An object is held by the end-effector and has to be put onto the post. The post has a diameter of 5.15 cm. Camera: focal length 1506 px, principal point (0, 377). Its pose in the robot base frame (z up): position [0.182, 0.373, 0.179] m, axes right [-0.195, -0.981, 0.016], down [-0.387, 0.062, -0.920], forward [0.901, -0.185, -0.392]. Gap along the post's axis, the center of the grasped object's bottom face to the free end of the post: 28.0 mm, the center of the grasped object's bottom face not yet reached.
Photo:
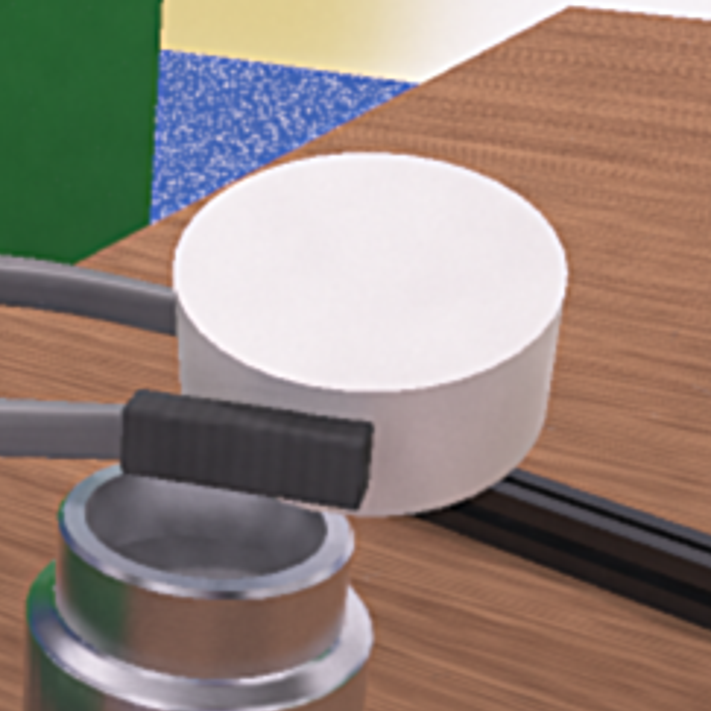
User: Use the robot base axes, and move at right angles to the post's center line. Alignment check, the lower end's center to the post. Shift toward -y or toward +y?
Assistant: +y
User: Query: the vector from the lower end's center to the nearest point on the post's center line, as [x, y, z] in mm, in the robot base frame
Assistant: [10.5, 21.1, 0.0]
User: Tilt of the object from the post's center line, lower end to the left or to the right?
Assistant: Right
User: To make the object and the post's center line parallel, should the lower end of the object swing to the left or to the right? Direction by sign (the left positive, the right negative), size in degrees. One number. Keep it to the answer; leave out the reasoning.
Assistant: 4.1
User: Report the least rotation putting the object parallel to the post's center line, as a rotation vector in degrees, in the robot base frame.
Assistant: [12, 17, 0]
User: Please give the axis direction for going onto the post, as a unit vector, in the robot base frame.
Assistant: [0.00, 0.00, -1.00]
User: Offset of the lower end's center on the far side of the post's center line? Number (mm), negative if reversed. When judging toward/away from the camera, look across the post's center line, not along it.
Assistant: -1.3
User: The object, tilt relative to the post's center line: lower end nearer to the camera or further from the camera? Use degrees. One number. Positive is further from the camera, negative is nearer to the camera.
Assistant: 20.2
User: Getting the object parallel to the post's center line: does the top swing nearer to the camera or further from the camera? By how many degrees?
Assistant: Further, 20.2°
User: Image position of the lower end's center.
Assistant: (359, 386)
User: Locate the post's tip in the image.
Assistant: (204, 517)
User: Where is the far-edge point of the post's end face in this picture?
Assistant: (215, 456)
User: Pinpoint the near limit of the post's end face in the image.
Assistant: (191, 588)
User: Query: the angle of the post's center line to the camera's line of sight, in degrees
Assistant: 62.0°
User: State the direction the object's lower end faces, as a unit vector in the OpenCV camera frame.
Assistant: [0.13, 0.74, 0.66]
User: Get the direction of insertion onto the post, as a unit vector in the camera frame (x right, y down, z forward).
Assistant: [-0.02, 0.92, 0.39]
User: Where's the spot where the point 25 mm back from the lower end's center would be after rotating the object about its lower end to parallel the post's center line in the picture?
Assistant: (377, 240)
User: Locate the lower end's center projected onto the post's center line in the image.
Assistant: (216, 369)
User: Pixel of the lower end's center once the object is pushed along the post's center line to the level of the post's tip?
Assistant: (341, 536)
